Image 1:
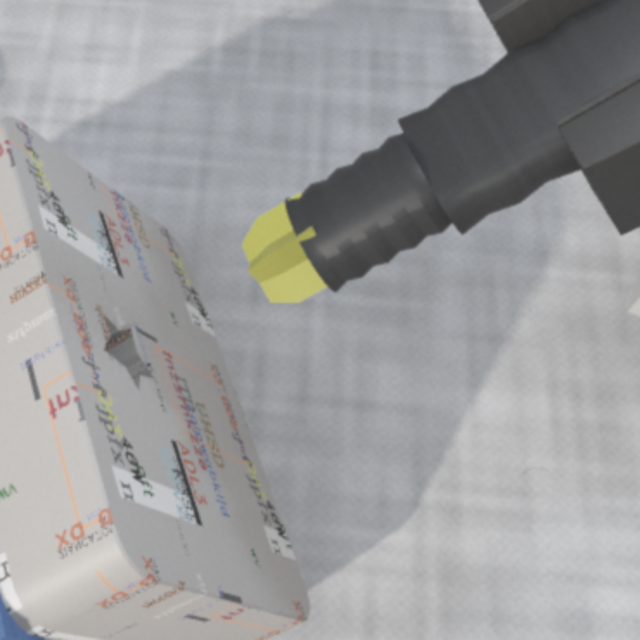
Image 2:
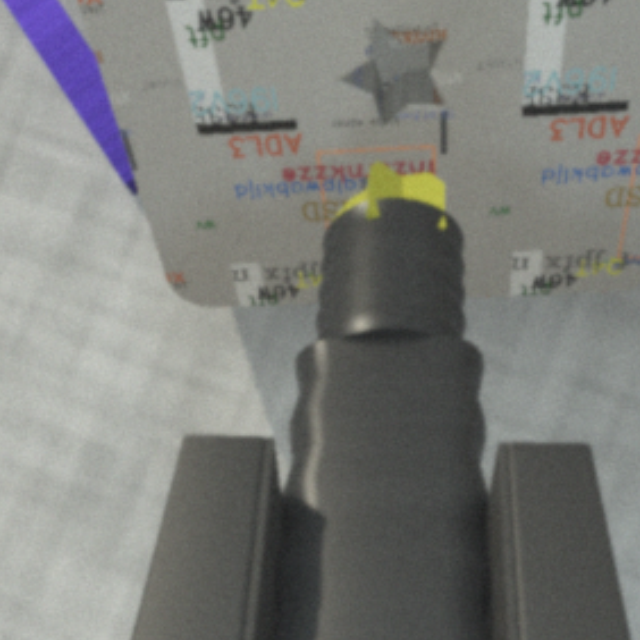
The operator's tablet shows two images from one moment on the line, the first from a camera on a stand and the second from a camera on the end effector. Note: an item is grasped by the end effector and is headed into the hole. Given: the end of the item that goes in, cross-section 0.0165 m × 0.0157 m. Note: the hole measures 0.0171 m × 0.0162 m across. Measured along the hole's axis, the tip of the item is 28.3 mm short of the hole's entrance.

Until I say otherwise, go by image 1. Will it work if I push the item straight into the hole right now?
Yes. It's lined up and straight, so guide it straight in.
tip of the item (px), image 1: (259, 274)
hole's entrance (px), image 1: (128, 350)
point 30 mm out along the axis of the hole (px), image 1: (267, 269)
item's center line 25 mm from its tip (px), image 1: (386, 201)
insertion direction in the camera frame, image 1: [-0.81, 0.49, 0.33]
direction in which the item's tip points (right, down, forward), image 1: [-0.81, 0.48, 0.33]
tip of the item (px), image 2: (394, 196)
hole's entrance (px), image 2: (397, 78)
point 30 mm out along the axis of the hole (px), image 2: (394, 203)
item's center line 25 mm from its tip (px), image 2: (390, 323)
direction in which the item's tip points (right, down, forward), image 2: [0.04, -0.85, 0.53]
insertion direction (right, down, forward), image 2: [0.04, -0.85, 0.53]
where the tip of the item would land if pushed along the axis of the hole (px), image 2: (397, 79)
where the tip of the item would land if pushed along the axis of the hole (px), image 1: (128, 350)
